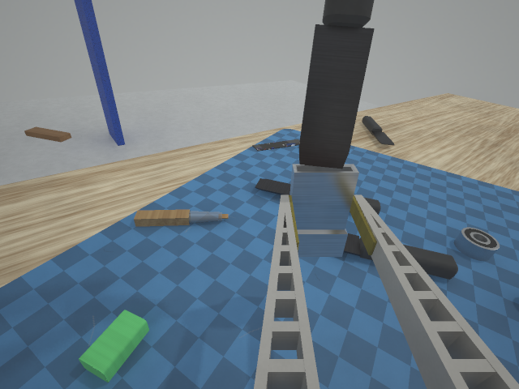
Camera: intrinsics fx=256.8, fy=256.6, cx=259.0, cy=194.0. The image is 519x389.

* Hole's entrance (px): (324, 168)
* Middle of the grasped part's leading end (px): (320, 166)
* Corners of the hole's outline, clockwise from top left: (296, 165), (350, 165), (353, 170), (298, 170)
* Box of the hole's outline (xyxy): [296, 165, 353, 170]
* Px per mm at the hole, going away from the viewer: 1.0
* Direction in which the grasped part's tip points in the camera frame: [-0.08, 0.94, 0.34]
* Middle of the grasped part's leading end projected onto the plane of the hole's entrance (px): (320, 168)
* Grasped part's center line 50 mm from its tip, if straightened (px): (340, 38)
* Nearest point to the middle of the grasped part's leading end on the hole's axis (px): (325, 166)
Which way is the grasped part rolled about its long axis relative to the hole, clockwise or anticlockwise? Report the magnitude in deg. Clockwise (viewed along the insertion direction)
Clockwise, 6°
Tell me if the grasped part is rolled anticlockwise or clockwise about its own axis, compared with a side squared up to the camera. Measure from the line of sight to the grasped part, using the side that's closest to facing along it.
Anticlockwise
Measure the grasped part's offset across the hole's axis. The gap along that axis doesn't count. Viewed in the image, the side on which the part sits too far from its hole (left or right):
Left
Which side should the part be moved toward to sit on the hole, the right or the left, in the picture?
right
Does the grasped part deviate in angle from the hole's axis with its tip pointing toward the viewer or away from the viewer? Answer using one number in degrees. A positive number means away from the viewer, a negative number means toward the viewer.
-15
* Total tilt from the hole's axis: 15°
